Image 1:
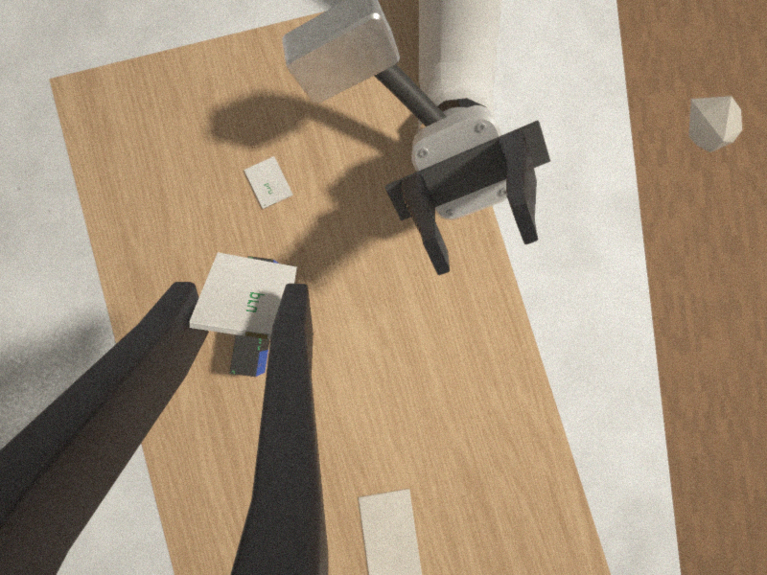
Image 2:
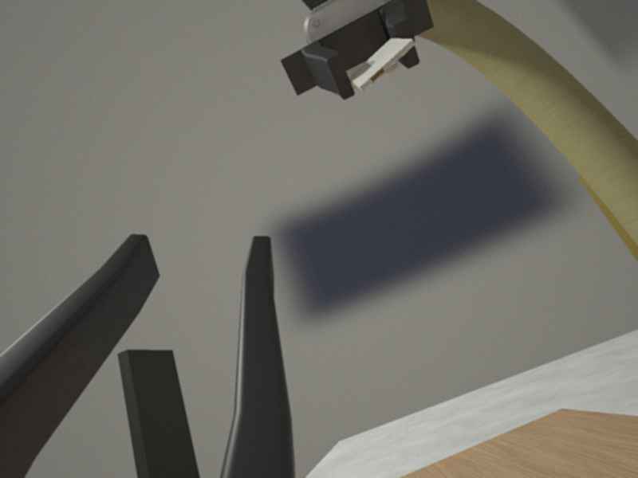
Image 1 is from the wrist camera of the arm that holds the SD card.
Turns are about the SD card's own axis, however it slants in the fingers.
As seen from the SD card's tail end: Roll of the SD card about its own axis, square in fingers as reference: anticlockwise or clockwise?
Clockwise

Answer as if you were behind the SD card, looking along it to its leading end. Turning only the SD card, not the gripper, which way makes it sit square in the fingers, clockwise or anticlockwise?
Anticlockwise

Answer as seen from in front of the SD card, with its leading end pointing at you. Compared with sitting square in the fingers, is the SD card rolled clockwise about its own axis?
No

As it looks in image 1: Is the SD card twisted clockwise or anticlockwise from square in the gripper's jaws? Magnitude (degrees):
Clockwise, 16 degrees
